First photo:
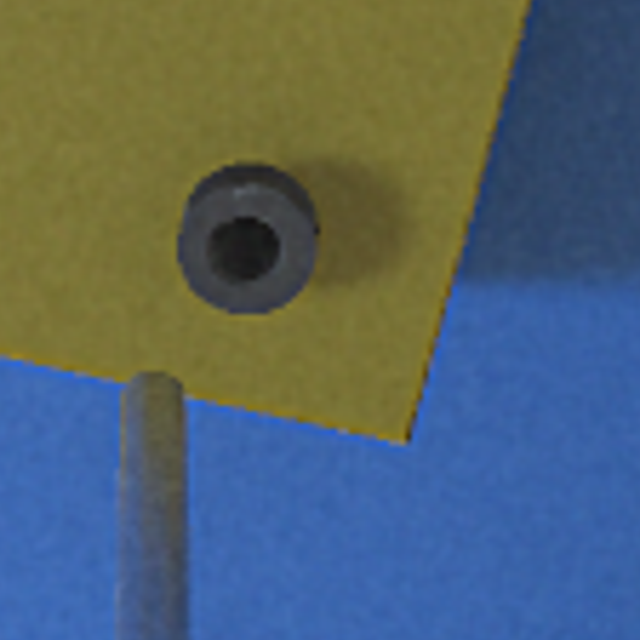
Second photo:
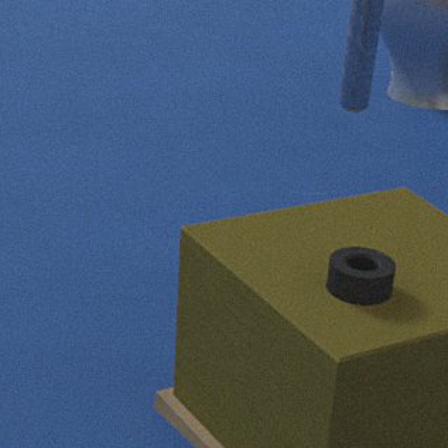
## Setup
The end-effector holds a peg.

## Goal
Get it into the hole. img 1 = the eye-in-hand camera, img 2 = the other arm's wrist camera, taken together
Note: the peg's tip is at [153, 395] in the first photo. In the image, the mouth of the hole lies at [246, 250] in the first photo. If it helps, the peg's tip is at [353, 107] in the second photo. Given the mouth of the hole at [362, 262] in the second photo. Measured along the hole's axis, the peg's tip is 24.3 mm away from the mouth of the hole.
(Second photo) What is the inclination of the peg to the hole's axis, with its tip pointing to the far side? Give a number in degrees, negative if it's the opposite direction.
7

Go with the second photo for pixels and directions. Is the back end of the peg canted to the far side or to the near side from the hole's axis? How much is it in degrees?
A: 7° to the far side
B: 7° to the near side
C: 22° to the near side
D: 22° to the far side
B

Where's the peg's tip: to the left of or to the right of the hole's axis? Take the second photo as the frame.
left

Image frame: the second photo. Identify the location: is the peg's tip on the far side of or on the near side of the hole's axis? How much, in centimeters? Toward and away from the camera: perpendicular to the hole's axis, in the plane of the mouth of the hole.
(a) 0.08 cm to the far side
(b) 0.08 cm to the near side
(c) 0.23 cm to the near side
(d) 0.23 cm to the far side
d

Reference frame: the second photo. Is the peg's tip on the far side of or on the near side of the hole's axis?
far side

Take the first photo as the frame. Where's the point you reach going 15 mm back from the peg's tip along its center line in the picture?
[153, 511]

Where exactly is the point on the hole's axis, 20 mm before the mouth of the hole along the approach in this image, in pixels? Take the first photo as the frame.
[230, 355]

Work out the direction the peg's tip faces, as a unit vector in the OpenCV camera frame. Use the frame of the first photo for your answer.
[0.00, -0.52, 0.85]

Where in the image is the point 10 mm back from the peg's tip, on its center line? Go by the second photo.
[362, 44]

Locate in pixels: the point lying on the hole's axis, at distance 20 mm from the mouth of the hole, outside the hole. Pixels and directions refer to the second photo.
[379, 144]

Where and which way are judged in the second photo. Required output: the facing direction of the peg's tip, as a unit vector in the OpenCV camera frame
[-0.15, 0.74, 0.65]

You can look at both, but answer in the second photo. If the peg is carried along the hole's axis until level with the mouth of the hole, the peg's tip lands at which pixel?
[335, 251]

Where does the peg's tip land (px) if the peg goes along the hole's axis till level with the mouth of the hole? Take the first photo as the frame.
[181, 264]

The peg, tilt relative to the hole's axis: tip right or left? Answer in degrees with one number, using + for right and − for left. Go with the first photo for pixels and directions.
-6

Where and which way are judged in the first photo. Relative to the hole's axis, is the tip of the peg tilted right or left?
left
